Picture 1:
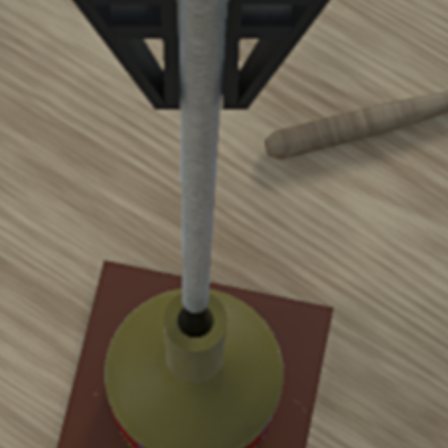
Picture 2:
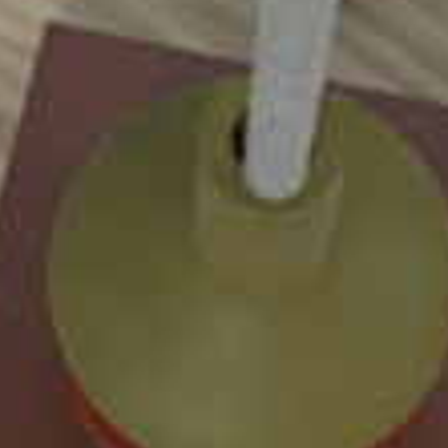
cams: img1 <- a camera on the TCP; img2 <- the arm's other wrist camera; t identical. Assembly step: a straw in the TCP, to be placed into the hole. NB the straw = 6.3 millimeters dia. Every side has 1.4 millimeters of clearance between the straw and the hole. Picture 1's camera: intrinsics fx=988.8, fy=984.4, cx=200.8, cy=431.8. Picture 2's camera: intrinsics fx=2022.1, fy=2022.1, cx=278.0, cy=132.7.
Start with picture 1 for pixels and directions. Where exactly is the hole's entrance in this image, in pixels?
[195, 320]

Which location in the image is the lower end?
[195, 300]

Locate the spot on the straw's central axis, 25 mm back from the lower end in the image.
[196, 262]

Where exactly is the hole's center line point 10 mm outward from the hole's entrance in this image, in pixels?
[195, 307]

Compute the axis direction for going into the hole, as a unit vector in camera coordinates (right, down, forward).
[-0.01, 0.20, 0.98]

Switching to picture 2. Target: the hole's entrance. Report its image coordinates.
[273, 139]

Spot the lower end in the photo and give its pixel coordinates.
[275, 169]

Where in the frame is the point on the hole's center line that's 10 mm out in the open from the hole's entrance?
[278, 105]

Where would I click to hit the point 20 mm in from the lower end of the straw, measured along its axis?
[285, 99]

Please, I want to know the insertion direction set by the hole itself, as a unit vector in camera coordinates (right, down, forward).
[-0.05, 0.34, 0.94]

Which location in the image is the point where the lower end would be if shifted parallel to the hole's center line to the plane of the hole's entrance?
[273, 178]

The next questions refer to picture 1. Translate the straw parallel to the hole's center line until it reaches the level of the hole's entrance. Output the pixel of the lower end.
[195, 304]

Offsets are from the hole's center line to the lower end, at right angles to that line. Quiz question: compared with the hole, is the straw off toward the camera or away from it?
Away from it

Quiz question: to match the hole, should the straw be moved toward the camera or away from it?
Toward it

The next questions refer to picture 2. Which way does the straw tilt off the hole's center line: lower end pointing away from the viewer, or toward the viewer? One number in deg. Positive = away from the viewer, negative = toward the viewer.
0.0
